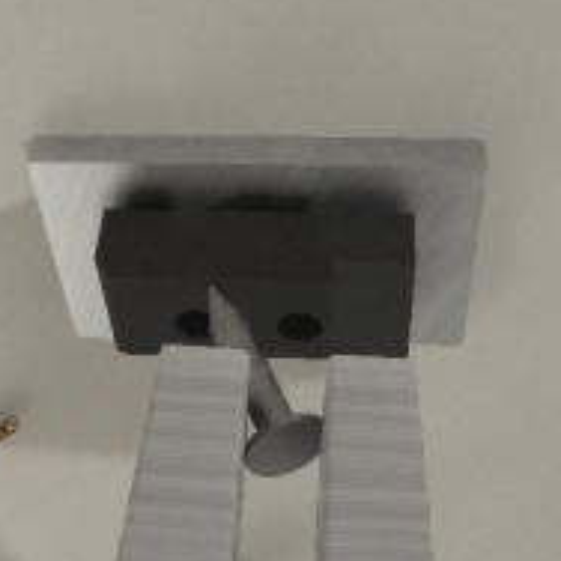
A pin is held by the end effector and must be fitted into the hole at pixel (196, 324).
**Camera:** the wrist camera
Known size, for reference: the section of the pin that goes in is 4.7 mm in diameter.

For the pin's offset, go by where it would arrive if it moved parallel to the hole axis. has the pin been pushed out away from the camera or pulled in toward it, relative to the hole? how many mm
pulled in toward the camera, 15.4 mm

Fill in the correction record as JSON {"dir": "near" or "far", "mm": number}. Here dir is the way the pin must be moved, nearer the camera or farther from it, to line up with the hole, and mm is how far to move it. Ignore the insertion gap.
{"dir": "far", "mm": 15.4}

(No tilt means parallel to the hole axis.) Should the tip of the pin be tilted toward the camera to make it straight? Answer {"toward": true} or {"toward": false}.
{"toward": true}

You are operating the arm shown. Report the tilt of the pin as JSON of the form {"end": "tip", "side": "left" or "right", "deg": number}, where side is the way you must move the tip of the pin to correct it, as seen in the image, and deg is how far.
{"end": "tip", "side": "right", "deg": 24}

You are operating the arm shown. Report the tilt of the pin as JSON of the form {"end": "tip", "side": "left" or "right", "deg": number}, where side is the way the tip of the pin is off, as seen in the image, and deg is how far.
{"end": "tip", "side": "left", "deg": 24}

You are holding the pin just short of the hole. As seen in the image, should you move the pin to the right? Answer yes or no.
No

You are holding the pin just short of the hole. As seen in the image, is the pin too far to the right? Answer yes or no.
Yes
